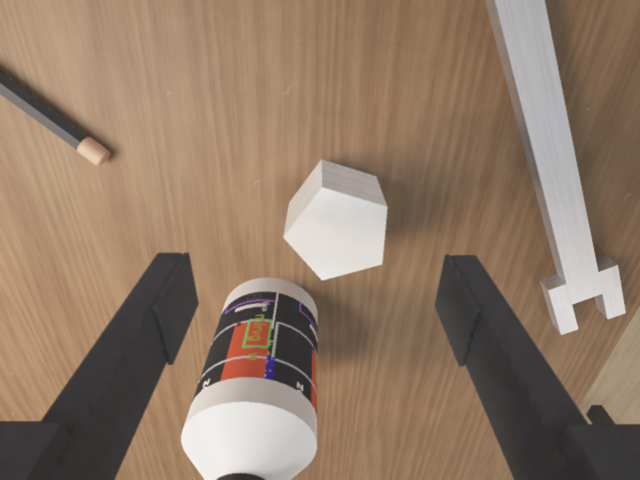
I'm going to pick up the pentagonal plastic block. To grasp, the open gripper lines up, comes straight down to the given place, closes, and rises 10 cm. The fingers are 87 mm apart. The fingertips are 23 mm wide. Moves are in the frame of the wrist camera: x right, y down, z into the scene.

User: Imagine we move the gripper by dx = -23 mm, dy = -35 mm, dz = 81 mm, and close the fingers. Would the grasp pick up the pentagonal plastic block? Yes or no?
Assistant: No
